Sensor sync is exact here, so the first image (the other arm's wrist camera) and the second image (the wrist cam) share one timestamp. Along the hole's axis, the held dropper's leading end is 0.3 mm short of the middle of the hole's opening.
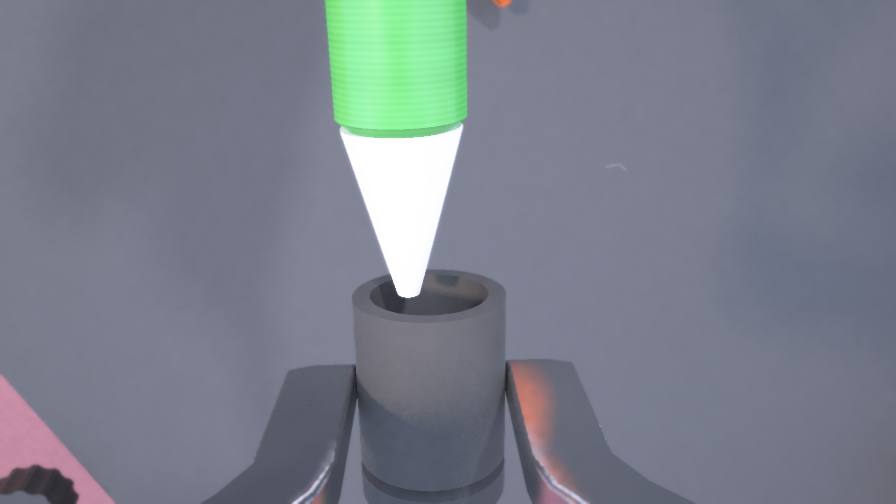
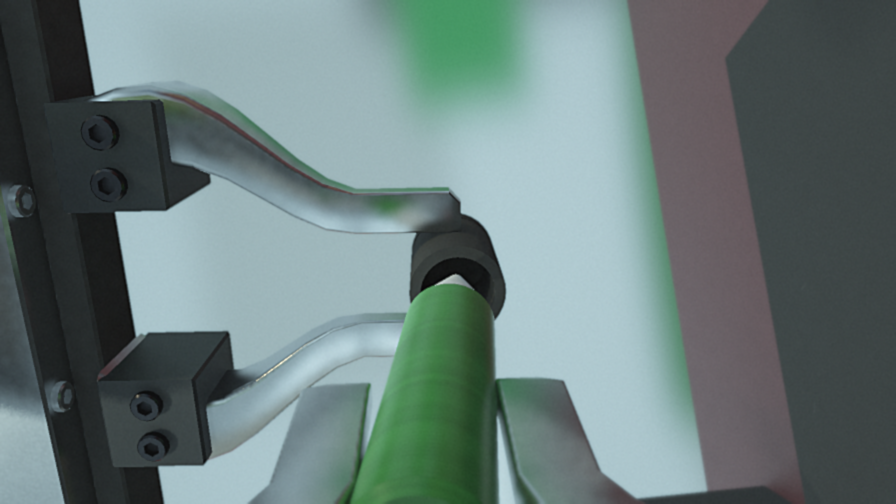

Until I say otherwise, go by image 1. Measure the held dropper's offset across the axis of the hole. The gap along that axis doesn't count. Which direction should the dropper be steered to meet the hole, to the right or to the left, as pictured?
It should be steered to the right.
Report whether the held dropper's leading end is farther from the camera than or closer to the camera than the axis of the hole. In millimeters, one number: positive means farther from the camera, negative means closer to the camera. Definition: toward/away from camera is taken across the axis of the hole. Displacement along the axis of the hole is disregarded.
0
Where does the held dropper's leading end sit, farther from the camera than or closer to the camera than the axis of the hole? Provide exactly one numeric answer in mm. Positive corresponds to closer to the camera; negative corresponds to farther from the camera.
0
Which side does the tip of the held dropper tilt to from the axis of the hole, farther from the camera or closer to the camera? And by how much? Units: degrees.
Farther, 5.1°
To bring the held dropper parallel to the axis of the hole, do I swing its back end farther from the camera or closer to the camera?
Farther
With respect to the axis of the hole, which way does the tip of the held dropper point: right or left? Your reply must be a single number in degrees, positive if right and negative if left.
+0.5
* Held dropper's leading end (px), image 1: (408, 292)
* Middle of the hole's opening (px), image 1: (429, 293)
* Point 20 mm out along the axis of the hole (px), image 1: (424, 96)
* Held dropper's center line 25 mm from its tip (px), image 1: (397, 40)
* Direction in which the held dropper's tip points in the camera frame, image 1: [0.02, 0.93, 0.37]
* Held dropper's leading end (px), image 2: (455, 281)
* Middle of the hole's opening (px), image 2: (457, 292)
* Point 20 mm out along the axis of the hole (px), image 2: (464, 345)
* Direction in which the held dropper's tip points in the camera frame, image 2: [0.06, -0.29, 0.95]
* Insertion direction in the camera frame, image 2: [-0.03, -0.30, 0.95]
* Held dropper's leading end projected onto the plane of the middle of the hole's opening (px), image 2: (455, 280)
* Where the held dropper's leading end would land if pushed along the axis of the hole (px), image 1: (408, 294)
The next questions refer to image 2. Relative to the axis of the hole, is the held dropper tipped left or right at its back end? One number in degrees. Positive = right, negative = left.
-5.0
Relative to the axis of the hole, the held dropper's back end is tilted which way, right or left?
Left
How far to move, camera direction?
2 mm away from the camera.
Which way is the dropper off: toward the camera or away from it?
Toward the camera, 2 mm.
